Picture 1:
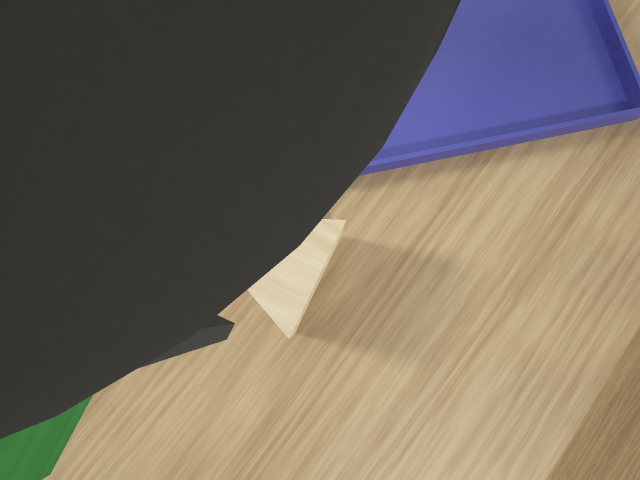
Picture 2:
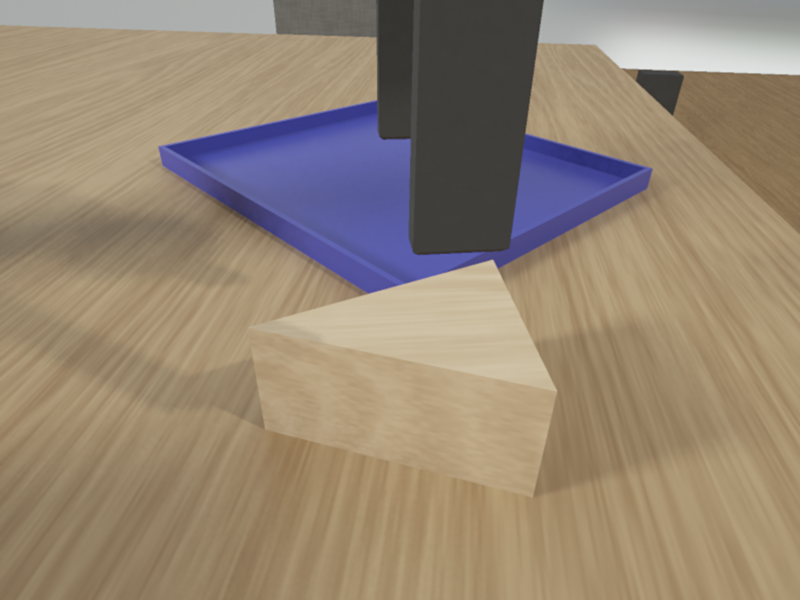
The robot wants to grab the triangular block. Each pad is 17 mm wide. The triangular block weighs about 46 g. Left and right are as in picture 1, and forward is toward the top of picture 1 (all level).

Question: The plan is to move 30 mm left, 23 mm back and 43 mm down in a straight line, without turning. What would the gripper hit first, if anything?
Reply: The triangular block
